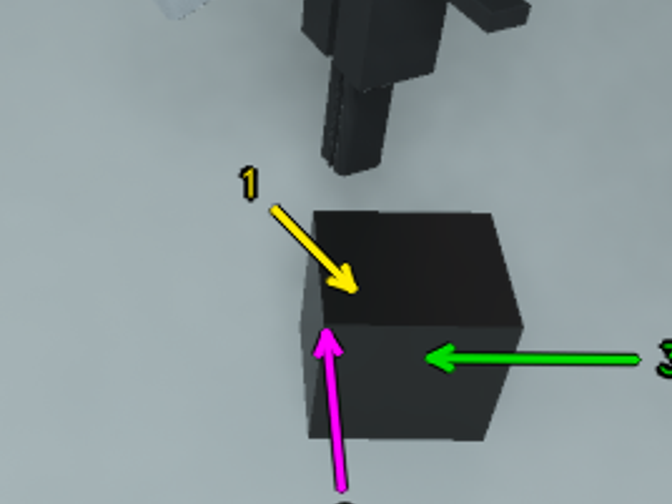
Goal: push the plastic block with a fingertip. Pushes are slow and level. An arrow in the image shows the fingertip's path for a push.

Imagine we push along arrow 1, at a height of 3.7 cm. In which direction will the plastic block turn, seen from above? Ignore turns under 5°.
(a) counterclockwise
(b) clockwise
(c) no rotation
a
